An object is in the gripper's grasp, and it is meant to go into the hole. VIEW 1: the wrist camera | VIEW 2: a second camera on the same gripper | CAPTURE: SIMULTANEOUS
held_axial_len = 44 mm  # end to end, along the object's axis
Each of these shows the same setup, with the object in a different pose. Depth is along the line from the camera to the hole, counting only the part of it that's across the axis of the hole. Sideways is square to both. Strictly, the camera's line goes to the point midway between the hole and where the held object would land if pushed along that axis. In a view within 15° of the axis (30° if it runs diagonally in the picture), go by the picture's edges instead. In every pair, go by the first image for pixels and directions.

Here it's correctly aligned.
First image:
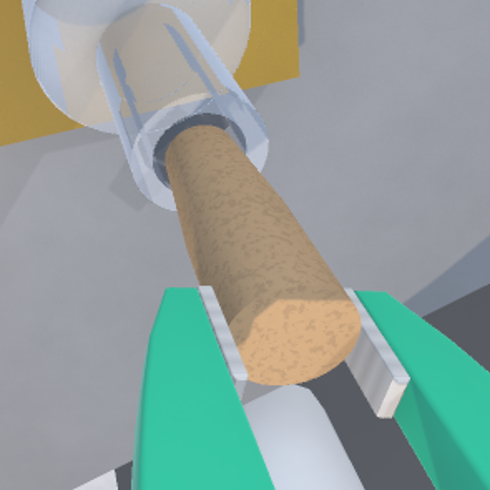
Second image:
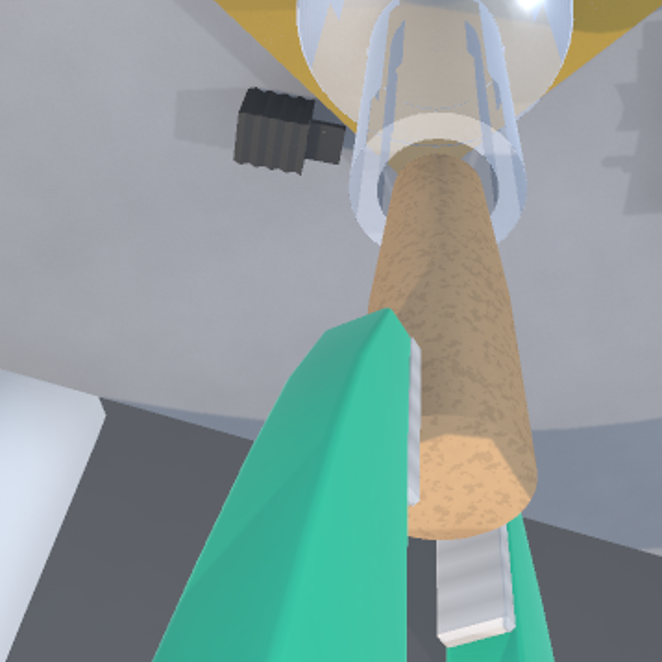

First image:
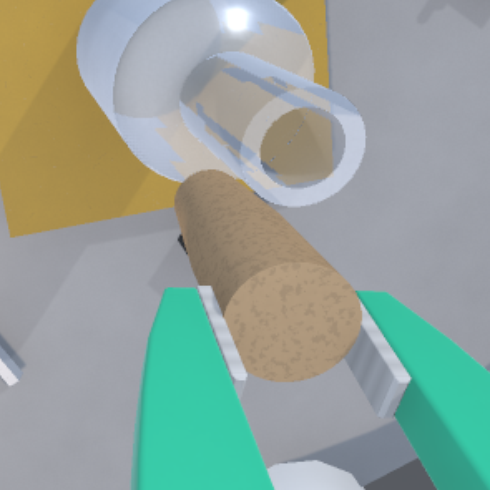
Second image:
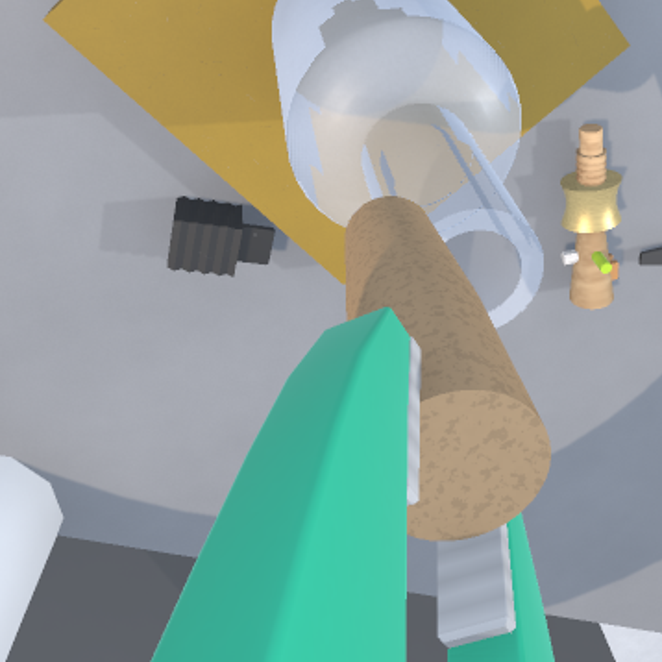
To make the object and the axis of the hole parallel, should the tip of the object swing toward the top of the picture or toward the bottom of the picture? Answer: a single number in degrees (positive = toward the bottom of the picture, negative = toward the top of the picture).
0

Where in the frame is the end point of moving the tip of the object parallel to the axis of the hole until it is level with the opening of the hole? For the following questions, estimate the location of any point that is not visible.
(190, 180)

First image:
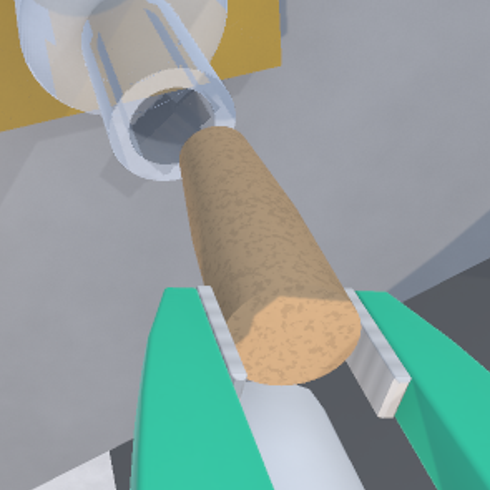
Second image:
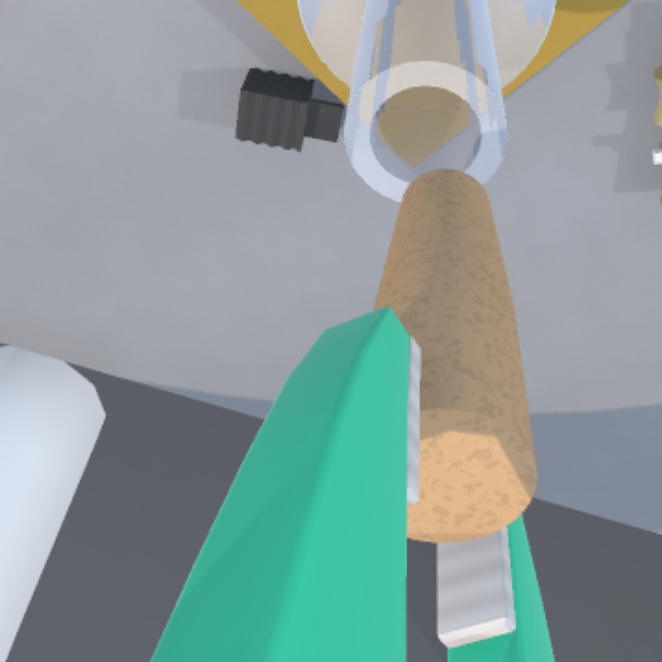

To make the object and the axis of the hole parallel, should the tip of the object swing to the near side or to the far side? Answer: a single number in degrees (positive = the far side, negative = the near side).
-2

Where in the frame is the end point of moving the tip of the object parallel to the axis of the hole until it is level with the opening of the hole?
(196, 123)

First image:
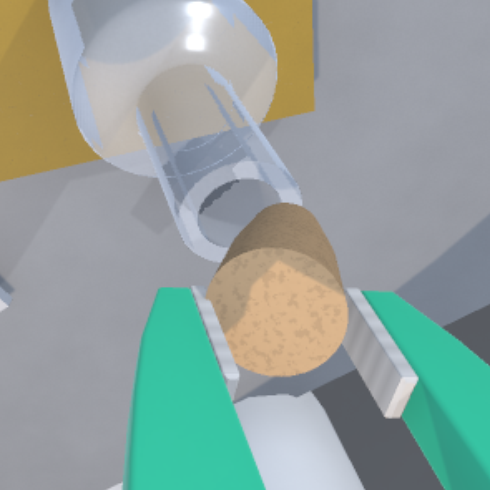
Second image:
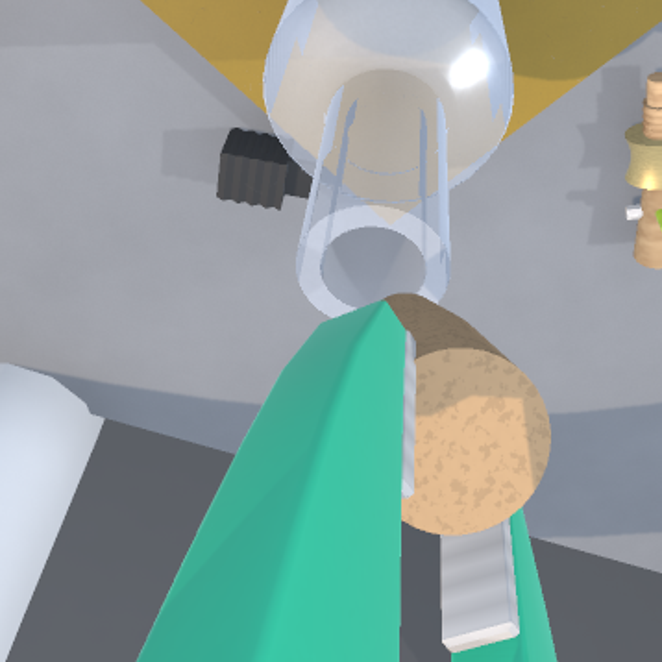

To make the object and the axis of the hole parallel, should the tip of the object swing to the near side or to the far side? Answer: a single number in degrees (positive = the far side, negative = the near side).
-30

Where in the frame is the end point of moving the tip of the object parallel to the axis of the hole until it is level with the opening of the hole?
(261, 197)

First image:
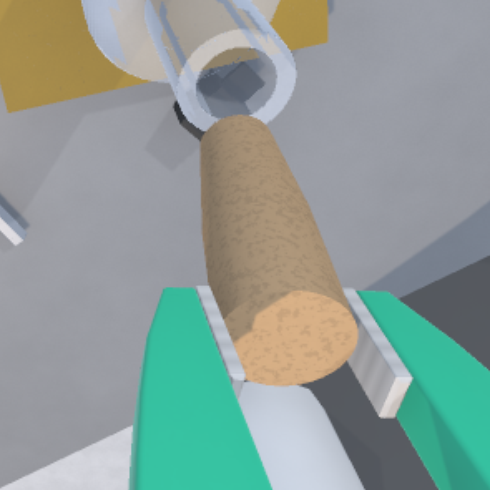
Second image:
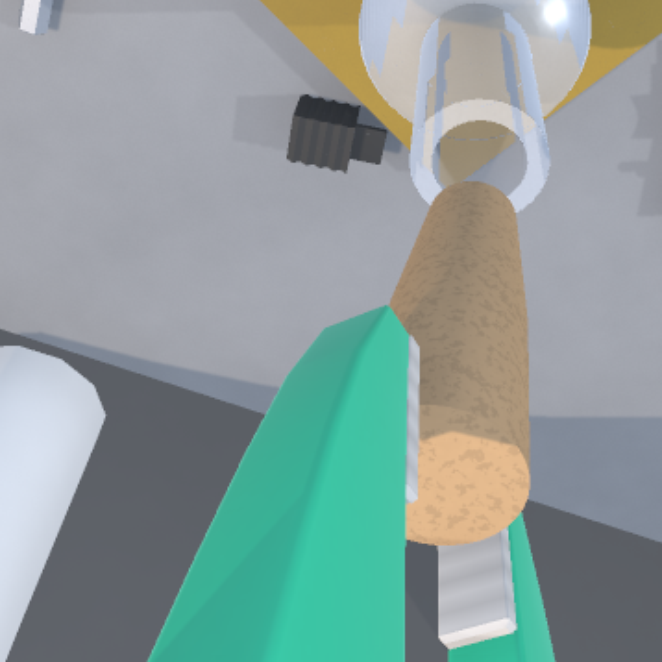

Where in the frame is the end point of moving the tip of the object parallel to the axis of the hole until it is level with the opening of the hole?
(200, 76)
